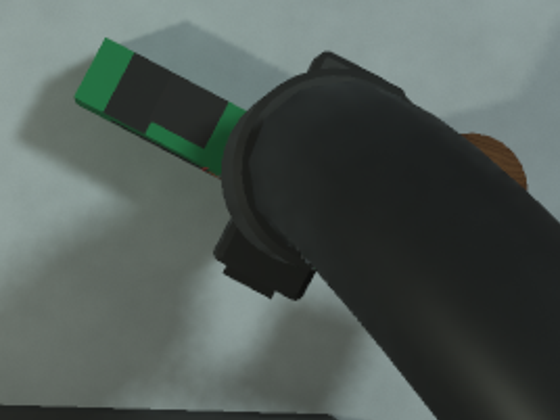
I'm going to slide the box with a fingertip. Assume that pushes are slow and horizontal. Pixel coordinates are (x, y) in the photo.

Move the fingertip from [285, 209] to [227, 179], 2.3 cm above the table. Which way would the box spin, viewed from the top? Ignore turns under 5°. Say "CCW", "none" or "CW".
none
